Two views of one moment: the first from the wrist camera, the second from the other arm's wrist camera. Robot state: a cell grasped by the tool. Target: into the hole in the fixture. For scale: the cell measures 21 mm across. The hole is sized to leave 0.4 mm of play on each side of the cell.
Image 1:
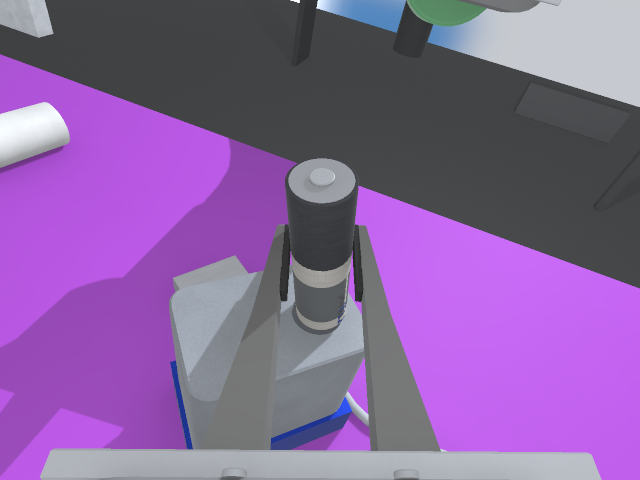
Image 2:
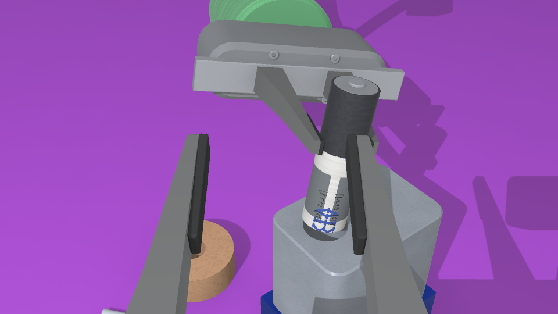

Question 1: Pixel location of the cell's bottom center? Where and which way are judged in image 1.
[321, 307]
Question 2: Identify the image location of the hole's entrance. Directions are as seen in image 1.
[317, 312]
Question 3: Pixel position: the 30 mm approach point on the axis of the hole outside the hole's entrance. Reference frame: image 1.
[331, 265]
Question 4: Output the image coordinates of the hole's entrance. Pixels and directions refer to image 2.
[325, 224]
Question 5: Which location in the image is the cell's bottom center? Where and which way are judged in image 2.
[323, 219]
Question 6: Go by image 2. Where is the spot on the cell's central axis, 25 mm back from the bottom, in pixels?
[334, 175]
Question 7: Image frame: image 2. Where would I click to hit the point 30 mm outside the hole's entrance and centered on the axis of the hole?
[329, 176]
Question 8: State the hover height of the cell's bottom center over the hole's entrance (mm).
4
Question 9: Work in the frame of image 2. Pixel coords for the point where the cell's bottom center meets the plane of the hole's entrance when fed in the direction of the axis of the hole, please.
[323, 225]
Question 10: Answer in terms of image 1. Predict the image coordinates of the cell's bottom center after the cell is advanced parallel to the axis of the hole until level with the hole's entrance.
[319, 312]
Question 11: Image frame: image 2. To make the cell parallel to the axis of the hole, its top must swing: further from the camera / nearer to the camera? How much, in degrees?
9° nearer
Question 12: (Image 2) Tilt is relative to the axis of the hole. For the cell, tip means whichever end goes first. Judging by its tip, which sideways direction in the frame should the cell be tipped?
Right
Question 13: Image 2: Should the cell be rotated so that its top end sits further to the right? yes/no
no
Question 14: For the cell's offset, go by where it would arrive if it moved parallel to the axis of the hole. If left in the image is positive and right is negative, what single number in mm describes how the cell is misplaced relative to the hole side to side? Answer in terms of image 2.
+1 mm
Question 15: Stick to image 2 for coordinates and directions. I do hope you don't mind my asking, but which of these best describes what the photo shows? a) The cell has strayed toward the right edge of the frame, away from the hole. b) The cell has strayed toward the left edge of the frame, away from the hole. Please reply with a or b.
b
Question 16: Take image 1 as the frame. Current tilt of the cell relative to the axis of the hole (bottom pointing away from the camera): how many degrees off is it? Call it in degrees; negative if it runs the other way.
+8
